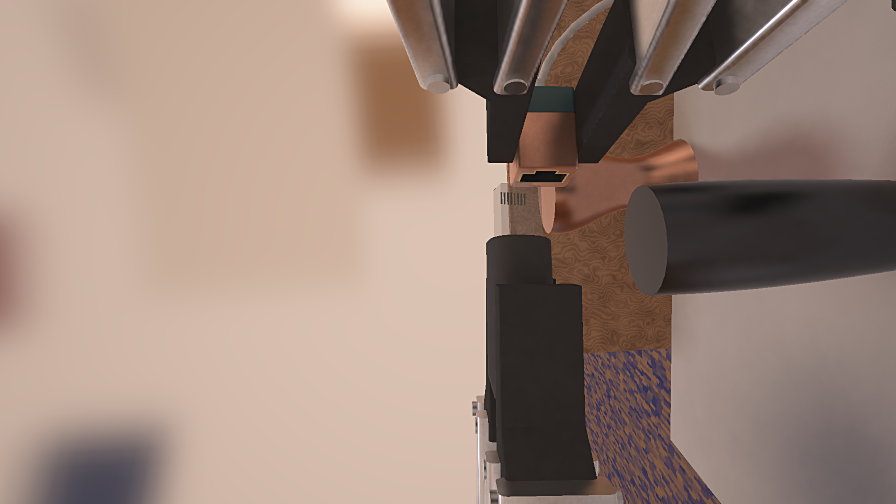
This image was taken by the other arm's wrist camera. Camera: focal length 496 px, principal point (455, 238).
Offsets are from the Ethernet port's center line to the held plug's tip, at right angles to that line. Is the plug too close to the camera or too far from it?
Too close
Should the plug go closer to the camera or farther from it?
Farther
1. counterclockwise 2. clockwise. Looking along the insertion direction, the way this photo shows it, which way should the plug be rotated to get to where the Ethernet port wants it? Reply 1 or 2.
1
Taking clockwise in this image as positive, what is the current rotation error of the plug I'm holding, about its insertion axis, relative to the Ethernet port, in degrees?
+12°
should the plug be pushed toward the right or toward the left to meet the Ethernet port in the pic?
toward the right
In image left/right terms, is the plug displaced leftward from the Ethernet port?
Yes
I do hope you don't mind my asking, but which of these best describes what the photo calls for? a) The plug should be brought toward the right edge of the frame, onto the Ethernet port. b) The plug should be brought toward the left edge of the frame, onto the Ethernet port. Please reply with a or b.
a
